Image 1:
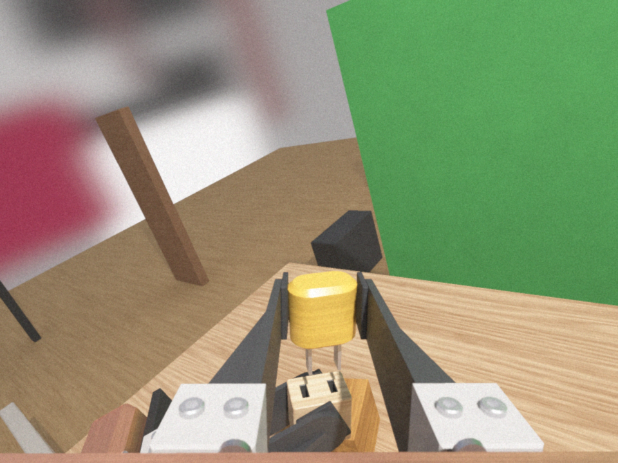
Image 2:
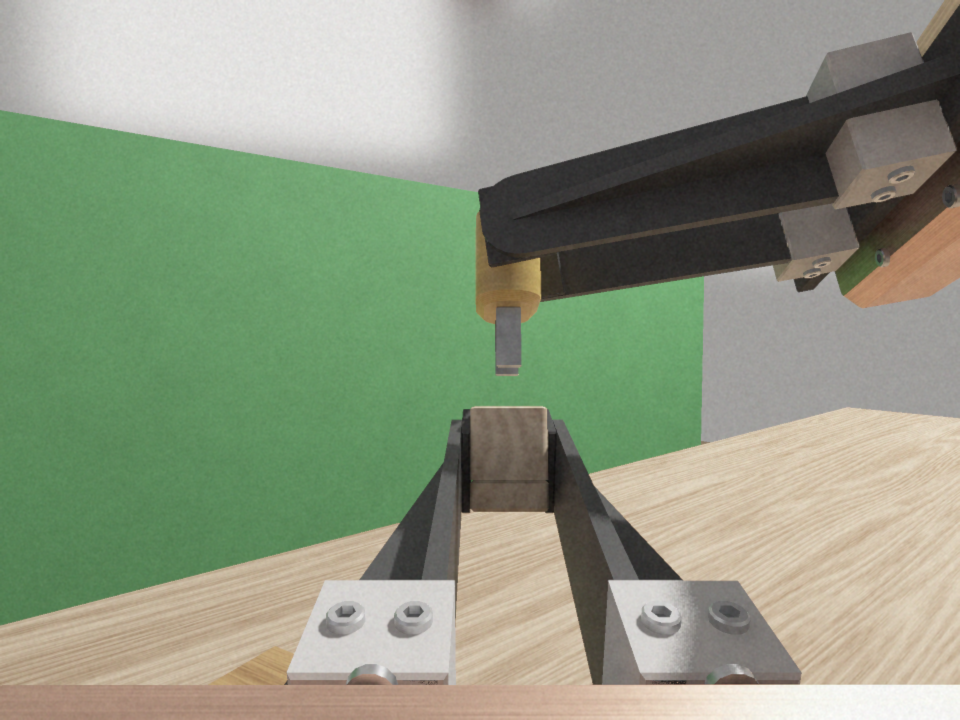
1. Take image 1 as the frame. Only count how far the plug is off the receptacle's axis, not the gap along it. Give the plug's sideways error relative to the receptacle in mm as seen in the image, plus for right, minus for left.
+2.3 mm

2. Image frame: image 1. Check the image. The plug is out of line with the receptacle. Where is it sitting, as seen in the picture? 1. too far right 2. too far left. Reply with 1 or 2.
1

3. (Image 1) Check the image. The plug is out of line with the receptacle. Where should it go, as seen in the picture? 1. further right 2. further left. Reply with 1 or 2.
2

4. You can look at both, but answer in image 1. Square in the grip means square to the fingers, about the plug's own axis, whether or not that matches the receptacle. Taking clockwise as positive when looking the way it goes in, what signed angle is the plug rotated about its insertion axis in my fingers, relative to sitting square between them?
-12°

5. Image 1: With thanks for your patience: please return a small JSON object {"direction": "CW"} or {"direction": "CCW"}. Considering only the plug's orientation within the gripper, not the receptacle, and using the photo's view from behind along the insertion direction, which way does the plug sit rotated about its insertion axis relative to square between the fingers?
{"direction": "CCW"}

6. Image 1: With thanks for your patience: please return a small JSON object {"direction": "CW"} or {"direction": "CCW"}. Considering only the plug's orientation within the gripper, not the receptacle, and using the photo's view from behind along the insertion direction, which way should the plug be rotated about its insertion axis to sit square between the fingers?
{"direction": "CW"}
